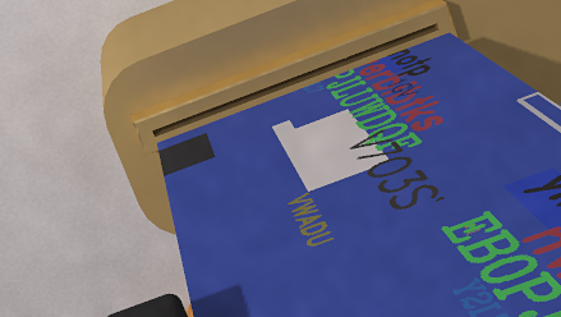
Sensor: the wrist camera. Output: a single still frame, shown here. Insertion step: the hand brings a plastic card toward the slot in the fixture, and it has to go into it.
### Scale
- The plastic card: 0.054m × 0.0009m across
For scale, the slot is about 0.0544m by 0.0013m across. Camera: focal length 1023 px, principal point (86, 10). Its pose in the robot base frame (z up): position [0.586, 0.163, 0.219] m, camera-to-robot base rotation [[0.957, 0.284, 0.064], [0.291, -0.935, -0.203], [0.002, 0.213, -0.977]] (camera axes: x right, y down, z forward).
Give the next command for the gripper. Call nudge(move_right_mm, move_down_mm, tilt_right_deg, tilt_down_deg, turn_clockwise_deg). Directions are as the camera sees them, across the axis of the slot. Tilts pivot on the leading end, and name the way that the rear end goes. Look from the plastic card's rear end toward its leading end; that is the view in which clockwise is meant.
nudge(-0.1, 0.1, 0, 0, 0)
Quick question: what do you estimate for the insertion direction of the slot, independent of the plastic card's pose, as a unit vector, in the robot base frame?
[0.00, 0.00, -1.00]
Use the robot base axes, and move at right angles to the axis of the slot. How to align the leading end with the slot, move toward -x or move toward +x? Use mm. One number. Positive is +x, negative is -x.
-0.1
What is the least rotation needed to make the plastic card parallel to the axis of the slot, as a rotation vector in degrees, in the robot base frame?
[0, 0, 0]
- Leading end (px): (302, 90)
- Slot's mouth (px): (294, 80)
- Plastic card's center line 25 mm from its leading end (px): (337, 138)
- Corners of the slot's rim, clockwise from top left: (157, 128), (431, 25), (433, 31), (159, 135)
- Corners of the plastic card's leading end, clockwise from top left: (163, 139), (441, 35), (443, 39), (165, 144)
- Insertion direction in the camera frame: [0.00, -0.21, 0.98]
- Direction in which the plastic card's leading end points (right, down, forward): [-0.01, -0.21, 0.98]
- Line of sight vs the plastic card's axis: 21°
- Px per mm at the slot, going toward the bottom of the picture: 5.3
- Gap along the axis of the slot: 6.2 mm
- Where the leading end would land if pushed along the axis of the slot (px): (294, 80)
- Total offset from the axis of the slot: 0.1 mm
